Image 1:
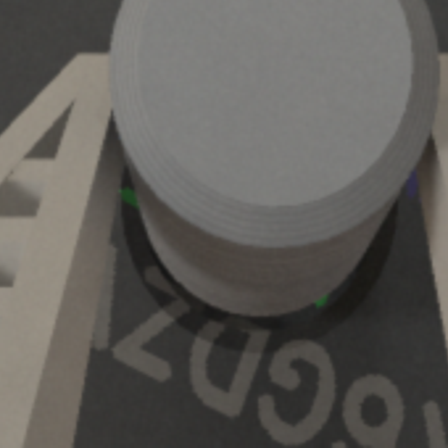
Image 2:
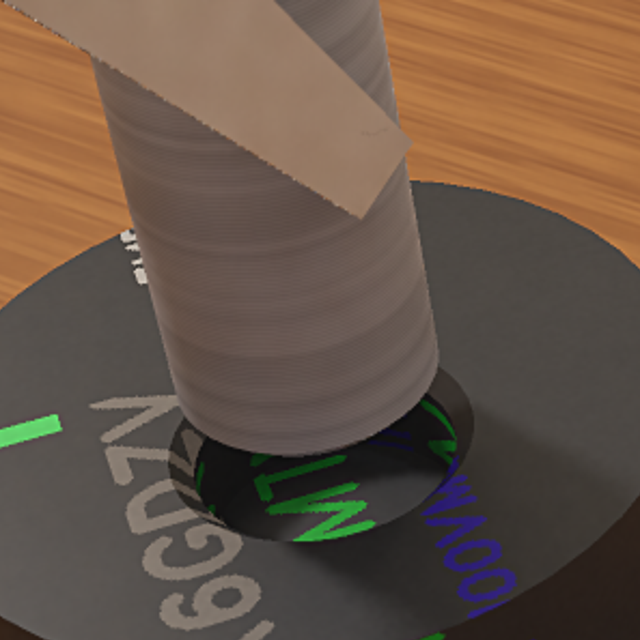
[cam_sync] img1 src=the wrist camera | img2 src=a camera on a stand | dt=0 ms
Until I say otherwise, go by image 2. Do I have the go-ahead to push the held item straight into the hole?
Yes. It's lined up and straight, so slide it straight in.
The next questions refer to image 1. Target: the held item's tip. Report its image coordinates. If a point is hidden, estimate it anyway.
(260,180)
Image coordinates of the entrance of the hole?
(259,192)
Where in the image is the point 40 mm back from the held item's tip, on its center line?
(272,81)
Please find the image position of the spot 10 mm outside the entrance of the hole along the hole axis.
(260,173)
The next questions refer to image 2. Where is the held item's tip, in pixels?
(311,386)
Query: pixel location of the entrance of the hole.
(321,439)
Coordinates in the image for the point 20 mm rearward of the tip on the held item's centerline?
(269,190)
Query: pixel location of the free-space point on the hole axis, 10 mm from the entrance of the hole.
(301,346)
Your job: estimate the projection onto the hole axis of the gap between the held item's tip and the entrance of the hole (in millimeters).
5.7 mm
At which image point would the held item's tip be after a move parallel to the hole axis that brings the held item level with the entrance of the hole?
(323,438)
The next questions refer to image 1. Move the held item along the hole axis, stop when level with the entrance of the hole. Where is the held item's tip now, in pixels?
(259,190)
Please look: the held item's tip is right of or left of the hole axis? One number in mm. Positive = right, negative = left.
0.0
